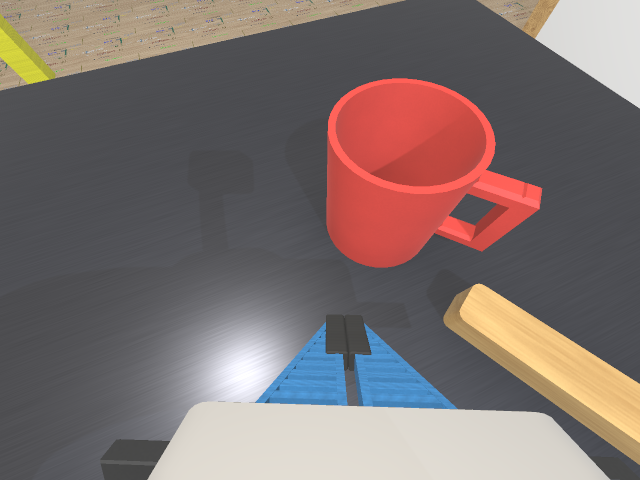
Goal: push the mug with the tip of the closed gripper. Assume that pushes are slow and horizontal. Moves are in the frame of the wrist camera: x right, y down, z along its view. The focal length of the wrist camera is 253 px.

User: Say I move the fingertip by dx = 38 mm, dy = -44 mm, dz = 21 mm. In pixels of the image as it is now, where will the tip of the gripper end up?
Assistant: (402, 239)

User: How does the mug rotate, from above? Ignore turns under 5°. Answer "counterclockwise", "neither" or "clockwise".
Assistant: counterclockwise
